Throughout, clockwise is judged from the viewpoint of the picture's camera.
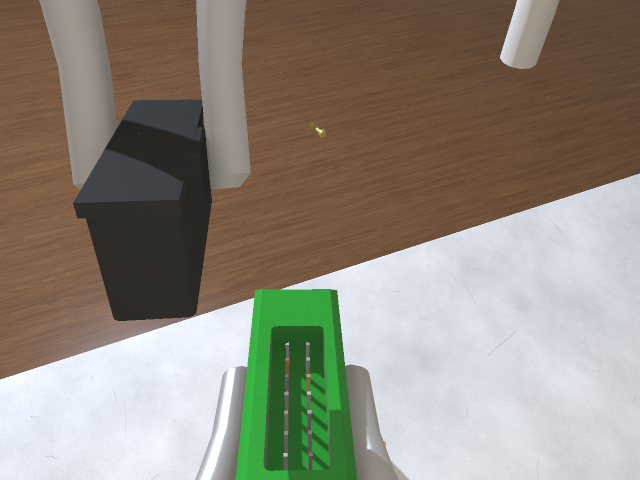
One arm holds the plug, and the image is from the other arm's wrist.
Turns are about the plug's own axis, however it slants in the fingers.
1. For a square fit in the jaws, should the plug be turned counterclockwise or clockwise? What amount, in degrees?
4.6° counterclockwise
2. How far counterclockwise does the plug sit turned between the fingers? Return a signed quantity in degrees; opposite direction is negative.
-4.6
